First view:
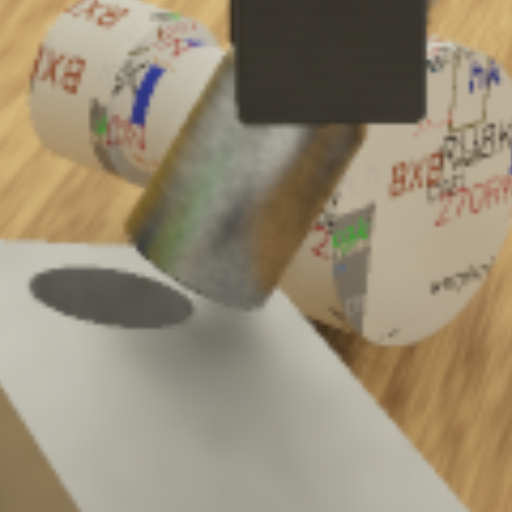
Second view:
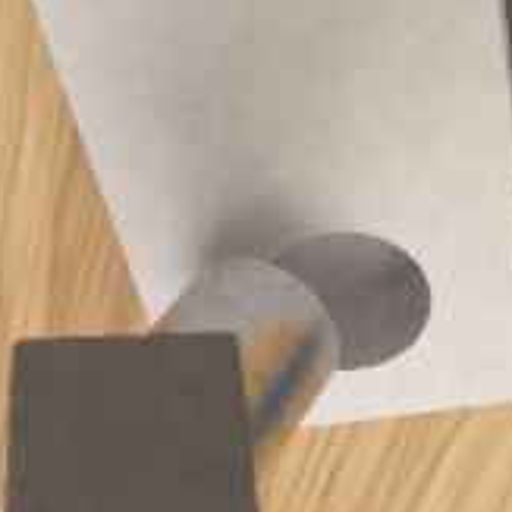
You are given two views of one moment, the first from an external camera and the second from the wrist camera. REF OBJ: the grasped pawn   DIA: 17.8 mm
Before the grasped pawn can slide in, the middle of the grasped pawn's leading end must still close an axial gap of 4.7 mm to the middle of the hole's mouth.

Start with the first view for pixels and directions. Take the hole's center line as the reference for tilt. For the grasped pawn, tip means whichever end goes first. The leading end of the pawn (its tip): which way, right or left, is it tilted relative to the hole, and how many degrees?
Left, 20°
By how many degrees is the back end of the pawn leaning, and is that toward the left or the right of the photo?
20°, toward the right.
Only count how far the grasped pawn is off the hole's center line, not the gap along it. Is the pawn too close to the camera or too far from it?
Too far
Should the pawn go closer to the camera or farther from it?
Closer
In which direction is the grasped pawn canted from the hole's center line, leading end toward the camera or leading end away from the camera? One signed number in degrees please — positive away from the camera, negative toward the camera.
-1
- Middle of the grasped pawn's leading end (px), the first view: (193, 266)
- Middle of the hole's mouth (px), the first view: (111, 297)
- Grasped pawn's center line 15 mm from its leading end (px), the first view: (261, 151)
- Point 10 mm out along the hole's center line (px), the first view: (125, 211)
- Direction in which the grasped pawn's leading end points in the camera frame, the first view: [-0.49, 0.84, 0.22]
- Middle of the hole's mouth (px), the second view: (344, 304)
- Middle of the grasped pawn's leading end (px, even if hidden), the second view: (261, 329)
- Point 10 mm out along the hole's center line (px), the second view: (339, 365)
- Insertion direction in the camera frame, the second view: [0.14, -0.75, 0.65]
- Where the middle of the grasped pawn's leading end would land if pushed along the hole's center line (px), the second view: (265, 301)
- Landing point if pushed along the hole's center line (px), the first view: (186, 306)
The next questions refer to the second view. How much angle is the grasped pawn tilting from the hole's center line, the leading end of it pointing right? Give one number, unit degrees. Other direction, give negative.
+20
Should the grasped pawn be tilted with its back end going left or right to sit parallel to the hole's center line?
Right
